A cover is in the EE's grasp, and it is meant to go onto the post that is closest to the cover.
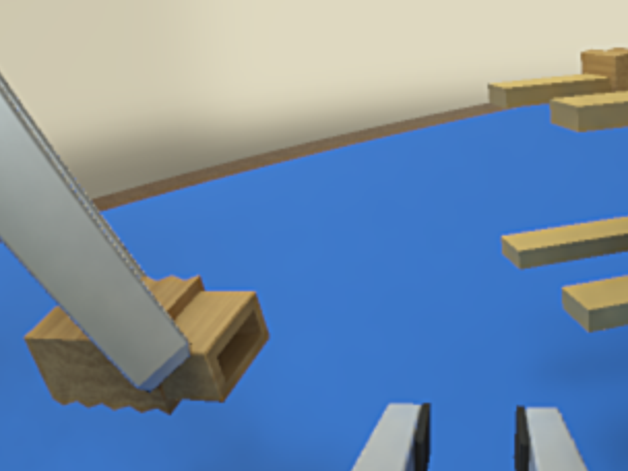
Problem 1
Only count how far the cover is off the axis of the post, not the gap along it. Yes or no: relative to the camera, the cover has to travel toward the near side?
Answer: No

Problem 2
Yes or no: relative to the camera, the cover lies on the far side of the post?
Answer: No

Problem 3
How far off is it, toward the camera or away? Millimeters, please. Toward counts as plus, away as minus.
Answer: +4.6 mm

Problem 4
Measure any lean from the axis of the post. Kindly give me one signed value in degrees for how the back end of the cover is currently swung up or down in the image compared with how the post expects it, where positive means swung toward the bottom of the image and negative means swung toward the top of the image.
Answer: -10°

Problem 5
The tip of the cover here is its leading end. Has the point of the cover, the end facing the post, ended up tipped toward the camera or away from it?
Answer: Toward the camera

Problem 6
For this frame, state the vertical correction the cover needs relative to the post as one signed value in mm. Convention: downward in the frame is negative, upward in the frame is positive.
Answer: -4.1 mm
